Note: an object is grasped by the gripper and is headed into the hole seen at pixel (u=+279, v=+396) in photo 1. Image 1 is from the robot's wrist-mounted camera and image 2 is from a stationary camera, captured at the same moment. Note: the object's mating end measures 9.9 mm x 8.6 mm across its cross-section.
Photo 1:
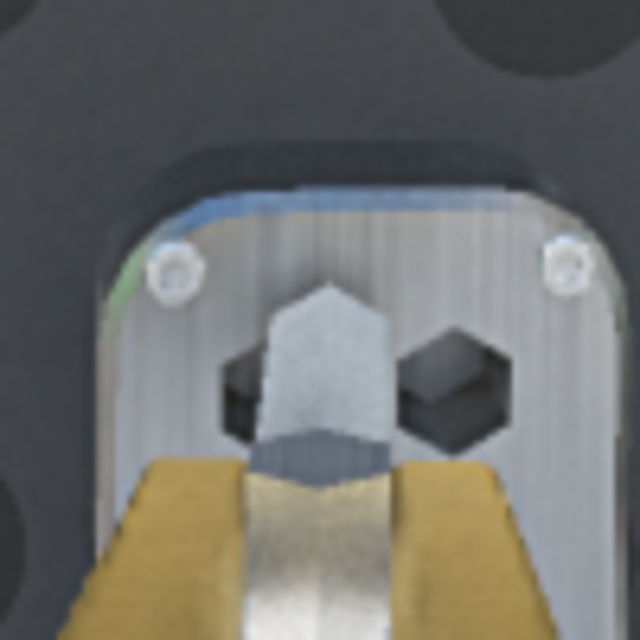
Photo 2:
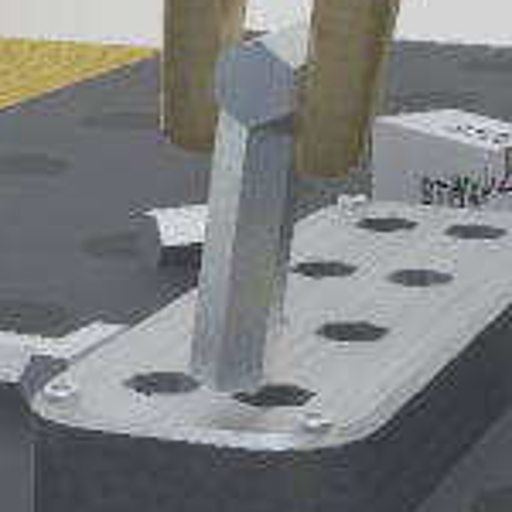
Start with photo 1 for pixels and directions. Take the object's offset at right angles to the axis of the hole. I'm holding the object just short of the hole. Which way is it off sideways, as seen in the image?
Right.
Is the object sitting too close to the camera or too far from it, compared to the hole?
Too close
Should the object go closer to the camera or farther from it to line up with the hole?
Farther
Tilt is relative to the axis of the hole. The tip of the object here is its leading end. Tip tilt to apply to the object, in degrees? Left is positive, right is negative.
+7°
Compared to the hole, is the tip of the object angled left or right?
Right.
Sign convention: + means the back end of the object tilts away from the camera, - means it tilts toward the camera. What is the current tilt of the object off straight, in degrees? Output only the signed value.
-2
